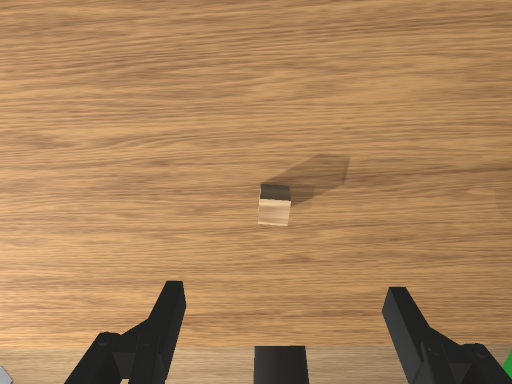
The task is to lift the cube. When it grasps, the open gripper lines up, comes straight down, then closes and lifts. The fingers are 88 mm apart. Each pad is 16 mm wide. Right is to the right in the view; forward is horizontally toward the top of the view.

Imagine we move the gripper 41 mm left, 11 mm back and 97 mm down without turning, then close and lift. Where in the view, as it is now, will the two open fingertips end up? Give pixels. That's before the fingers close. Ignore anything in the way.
(159, 197) and (282, 200)

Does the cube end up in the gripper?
No

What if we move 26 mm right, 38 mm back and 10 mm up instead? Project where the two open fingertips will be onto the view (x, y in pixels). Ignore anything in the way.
(243, 367) and (430, 373)

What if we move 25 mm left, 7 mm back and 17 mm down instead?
(143, 276) and (319, 280)

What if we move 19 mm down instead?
(193, 263) and (372, 268)

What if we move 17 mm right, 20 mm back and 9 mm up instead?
(223, 342) and (422, 348)
